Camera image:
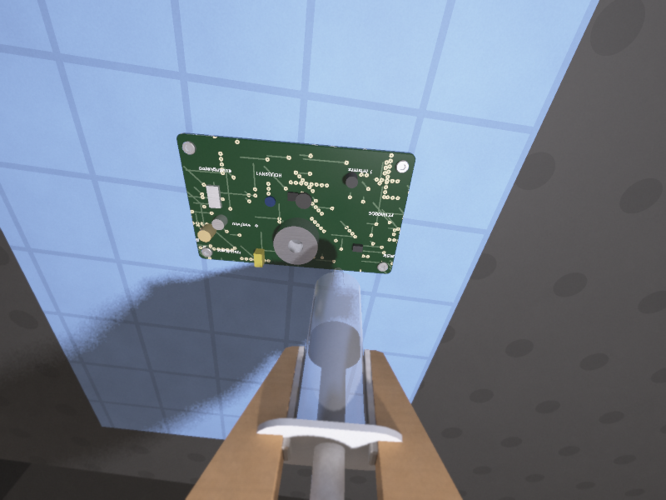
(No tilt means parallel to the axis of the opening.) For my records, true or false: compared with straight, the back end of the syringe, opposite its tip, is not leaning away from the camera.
False

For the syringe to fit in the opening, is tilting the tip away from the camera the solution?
Yes

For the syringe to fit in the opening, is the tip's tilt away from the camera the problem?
No

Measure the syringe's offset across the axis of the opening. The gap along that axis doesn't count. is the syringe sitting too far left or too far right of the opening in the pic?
too far right

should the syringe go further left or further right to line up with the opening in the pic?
further left
